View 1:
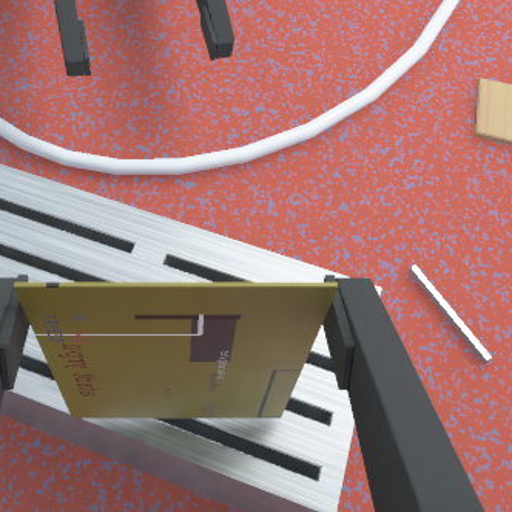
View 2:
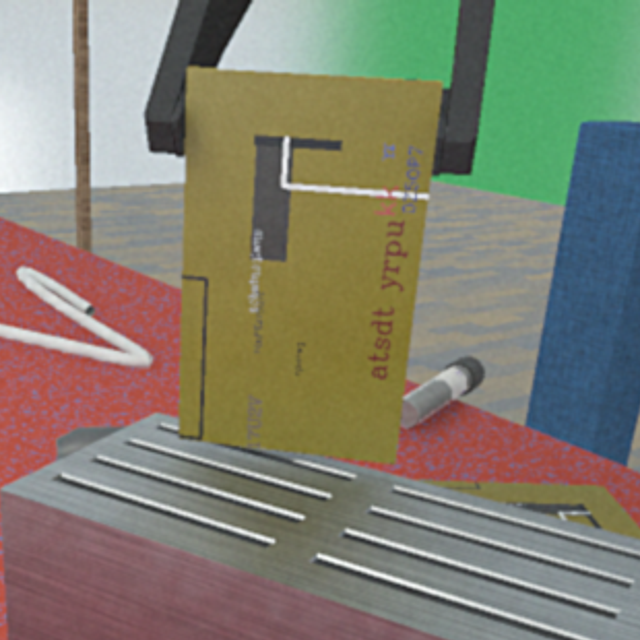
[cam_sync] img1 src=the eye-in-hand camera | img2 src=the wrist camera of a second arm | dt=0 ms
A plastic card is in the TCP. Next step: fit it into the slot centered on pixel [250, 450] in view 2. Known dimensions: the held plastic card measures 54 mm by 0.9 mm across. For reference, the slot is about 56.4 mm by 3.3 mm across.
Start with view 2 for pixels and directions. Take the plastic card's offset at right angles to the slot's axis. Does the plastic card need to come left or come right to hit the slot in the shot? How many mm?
Left, 8.7 mm
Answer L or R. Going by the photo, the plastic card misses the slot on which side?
R
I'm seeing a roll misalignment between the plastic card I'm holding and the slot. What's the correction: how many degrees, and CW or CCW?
20° CW
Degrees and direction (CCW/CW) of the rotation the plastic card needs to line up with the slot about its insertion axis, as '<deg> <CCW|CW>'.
20 CW
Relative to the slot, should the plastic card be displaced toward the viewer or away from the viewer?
Away from the viewer
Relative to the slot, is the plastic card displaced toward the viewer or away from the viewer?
Toward the viewer
